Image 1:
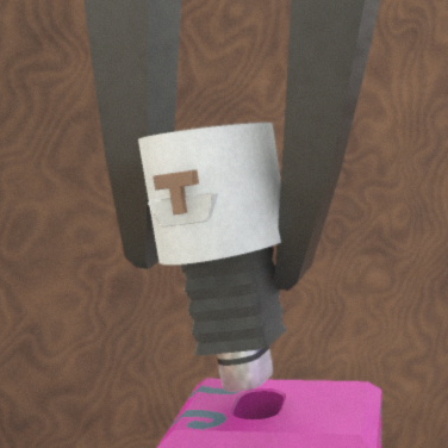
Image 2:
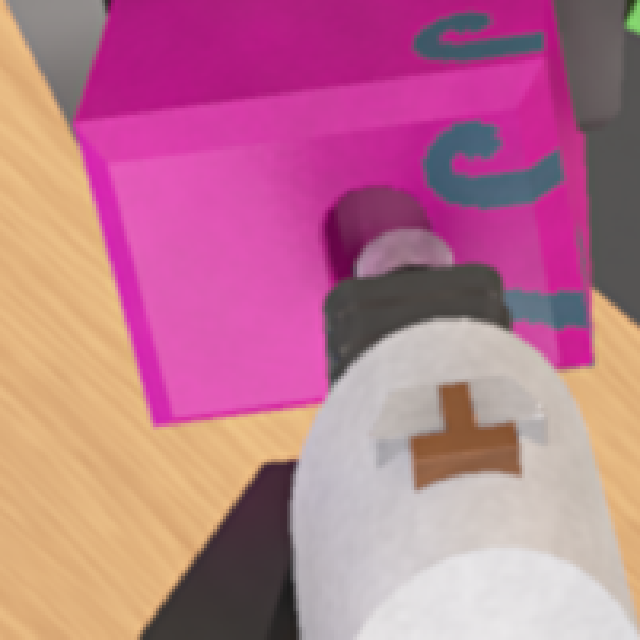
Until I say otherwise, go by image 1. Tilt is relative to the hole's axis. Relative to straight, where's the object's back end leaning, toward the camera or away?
It's leaning away from the camera.
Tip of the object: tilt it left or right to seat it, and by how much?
Left by 7°
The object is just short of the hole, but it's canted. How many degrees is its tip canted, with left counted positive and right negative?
-7°
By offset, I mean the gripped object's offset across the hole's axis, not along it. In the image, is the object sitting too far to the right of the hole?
No
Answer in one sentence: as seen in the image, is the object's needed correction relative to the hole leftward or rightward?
Its needed correction is rightward.
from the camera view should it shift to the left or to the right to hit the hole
to the right
